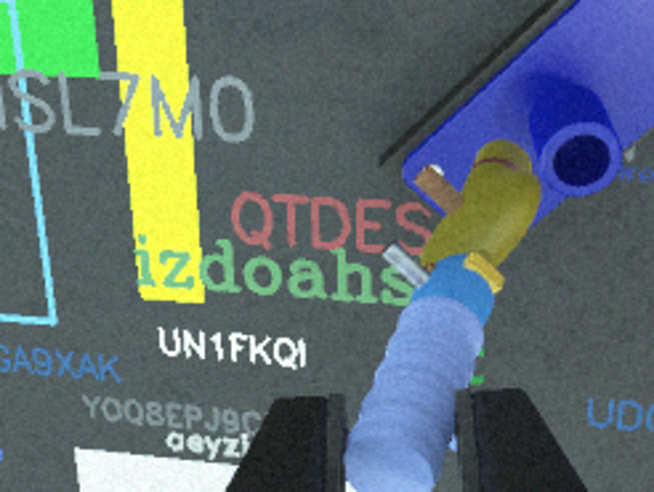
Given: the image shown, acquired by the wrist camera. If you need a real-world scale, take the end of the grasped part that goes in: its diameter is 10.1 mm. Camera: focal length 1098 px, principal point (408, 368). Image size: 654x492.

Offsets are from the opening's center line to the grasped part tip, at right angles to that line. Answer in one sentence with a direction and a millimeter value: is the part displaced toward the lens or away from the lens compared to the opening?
It is displaced 9 mm toward the lens.
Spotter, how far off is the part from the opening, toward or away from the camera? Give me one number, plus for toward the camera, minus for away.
+9 mm
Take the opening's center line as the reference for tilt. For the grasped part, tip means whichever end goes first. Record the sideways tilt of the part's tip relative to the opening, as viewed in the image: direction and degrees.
Right, 15°
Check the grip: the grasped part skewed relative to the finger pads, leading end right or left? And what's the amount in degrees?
right, 15°
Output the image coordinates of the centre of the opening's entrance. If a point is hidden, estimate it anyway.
(581, 161)
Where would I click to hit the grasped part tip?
(503, 164)
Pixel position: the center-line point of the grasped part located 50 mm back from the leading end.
(442, 326)
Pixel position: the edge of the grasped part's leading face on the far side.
(510, 188)
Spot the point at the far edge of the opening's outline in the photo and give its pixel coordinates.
(588, 185)
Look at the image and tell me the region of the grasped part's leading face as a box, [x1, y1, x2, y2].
[477, 139, 530, 189]
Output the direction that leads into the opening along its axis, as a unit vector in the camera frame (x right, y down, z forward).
[-0.04, -0.61, 0.79]
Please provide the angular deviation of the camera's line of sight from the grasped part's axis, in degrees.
29°
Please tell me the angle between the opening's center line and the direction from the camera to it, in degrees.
29°
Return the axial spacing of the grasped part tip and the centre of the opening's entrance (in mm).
8 mm
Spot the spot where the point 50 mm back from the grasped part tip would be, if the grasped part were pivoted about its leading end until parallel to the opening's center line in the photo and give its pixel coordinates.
(543, 330)
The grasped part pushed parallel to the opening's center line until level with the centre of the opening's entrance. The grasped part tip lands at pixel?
(498, 143)
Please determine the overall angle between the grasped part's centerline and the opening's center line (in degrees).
16°
